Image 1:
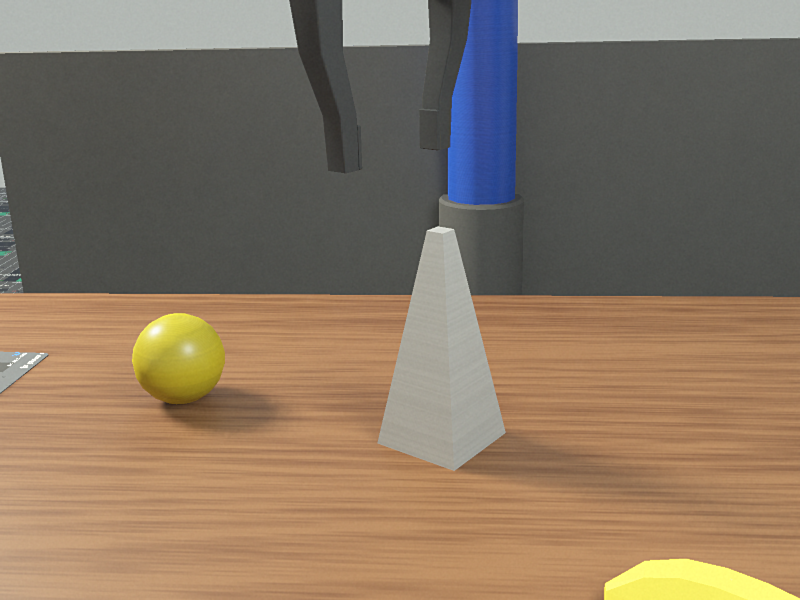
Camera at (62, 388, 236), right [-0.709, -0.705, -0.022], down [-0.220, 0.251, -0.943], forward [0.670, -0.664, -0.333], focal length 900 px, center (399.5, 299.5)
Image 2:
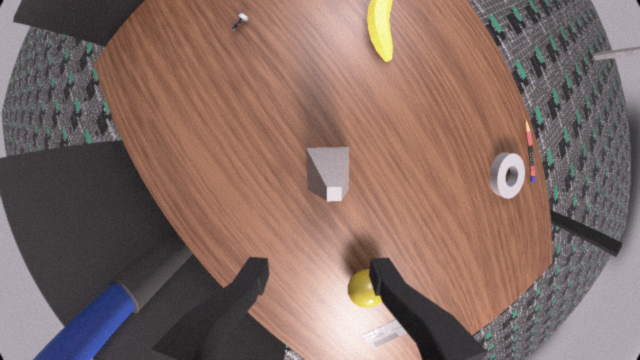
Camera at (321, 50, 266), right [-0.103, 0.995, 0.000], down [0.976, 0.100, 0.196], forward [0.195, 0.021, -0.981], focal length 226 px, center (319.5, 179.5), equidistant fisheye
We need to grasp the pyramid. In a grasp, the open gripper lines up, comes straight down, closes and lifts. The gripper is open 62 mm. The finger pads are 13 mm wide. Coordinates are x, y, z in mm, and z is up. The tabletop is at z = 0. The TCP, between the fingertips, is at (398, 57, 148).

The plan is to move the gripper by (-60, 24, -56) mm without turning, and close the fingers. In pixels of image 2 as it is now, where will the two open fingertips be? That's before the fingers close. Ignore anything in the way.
(318, 162) and (395, 163)

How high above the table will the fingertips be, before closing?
92 mm

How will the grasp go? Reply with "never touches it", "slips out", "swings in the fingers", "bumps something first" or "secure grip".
never touches it
